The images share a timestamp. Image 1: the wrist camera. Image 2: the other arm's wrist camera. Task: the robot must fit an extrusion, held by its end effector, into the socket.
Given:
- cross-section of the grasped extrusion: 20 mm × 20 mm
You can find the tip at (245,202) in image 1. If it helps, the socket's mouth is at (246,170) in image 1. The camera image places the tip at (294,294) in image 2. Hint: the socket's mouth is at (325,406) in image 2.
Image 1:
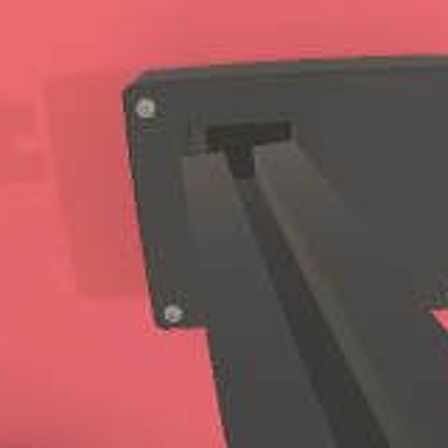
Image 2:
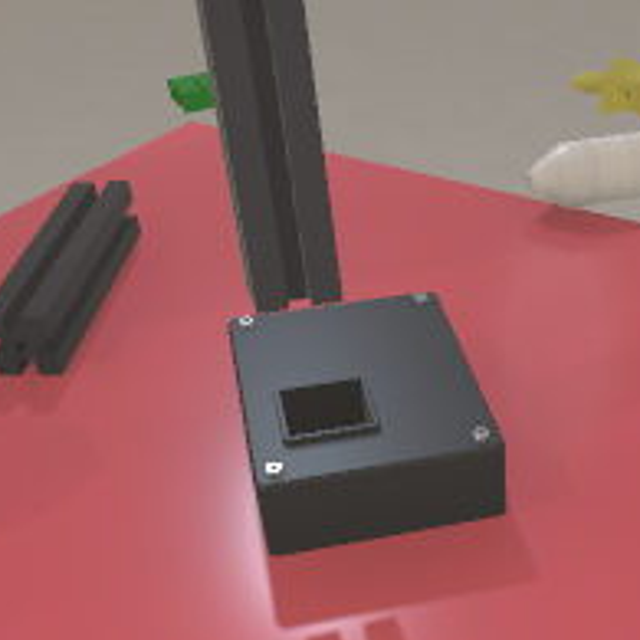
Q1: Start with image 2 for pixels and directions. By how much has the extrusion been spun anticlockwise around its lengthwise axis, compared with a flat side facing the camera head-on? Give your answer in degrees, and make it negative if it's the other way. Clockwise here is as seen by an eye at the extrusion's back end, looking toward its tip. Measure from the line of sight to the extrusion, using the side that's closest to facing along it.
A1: +6
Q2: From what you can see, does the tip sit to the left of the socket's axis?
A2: yes
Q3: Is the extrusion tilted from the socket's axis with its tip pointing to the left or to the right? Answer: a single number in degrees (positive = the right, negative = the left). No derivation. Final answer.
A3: 0
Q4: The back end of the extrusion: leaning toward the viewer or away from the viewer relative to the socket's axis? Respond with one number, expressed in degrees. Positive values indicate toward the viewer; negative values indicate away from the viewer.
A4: -9
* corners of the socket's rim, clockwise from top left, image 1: (195,127), (292,120), (297,212), (204,218)
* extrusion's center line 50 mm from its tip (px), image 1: (303,349)
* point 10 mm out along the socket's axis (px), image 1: (245,184)
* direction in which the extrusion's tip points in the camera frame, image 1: [-0.26, -0.35, 0.90]
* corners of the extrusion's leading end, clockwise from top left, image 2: (246,287), (328,275), (343,301), (257,314)
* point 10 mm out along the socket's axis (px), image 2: (320,372)
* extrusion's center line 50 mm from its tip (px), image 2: (258,67)
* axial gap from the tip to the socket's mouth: 31.9 mm
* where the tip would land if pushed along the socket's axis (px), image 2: (311,406)
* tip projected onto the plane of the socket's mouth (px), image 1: (250,155)
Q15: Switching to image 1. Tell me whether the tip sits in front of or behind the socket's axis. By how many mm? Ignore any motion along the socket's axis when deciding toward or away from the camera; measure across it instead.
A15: in front, 3.6 mm
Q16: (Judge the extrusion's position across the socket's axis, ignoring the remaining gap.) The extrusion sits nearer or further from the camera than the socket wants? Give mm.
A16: Nearer, 3.6 mm.
